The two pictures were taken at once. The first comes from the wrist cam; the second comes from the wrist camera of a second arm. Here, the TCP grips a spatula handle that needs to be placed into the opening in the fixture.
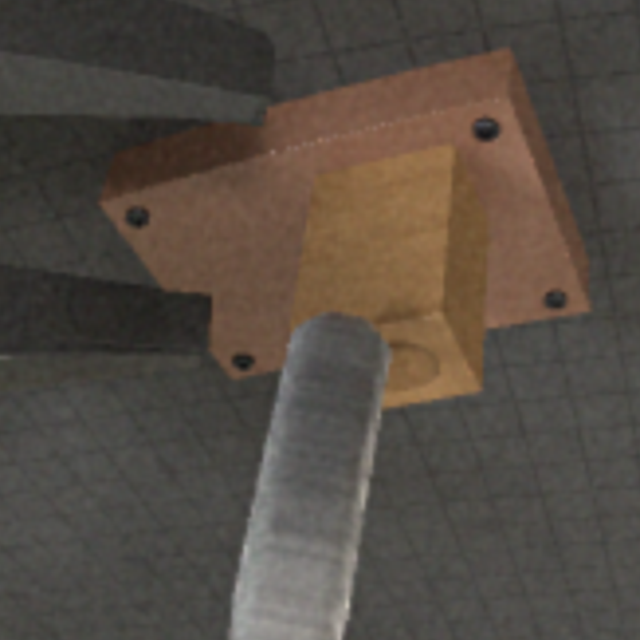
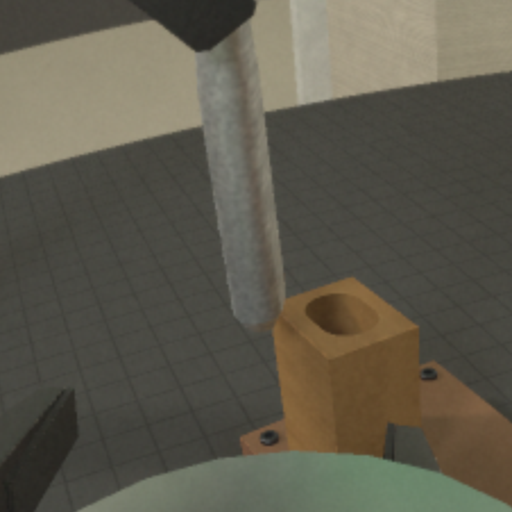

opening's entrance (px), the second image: (341, 313)
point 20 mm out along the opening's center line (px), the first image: (376, 471)
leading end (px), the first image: (345, 326)
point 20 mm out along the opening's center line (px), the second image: (334, 224)
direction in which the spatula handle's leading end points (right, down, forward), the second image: [0.03, 0.74, 0.67]

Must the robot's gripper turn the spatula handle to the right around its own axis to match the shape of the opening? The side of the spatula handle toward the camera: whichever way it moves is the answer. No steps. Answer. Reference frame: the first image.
no
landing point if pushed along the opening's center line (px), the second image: (265, 339)
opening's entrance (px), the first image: (385, 369)

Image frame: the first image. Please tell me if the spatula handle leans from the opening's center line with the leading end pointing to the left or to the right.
right
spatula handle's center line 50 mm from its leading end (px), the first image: (288, 619)
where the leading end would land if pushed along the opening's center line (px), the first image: (348, 302)

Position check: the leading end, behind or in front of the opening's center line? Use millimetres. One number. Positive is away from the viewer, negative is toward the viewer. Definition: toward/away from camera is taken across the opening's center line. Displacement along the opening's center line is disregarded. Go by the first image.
-15.5

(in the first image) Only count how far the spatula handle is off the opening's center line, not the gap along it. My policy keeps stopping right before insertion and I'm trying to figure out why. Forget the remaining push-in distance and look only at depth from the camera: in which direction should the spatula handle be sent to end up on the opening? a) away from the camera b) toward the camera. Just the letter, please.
a
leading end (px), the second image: (262, 318)

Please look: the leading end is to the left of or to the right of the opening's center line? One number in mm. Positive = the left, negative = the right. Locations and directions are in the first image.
7.0

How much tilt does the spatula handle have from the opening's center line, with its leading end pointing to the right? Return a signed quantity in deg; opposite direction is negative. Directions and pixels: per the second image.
1

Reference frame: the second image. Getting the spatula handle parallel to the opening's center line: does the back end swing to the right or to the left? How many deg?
right, 1°
